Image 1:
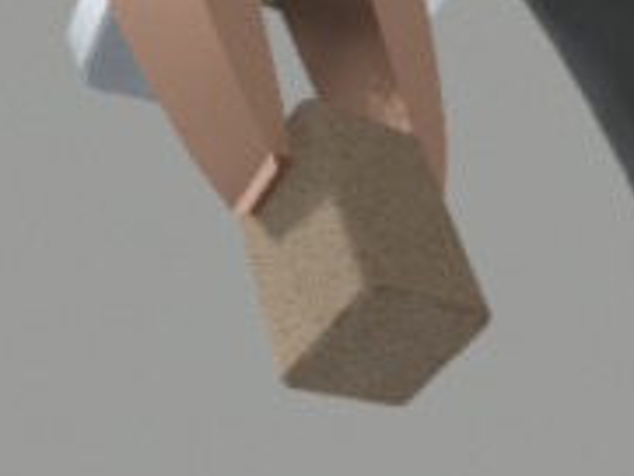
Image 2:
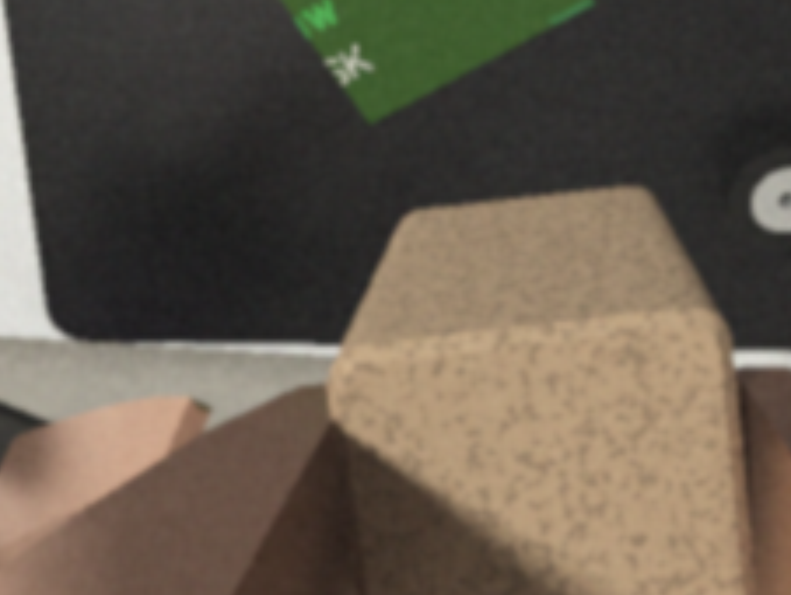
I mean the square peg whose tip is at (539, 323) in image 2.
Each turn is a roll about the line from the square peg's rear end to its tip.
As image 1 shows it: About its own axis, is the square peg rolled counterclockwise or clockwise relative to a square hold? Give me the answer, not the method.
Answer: clockwise
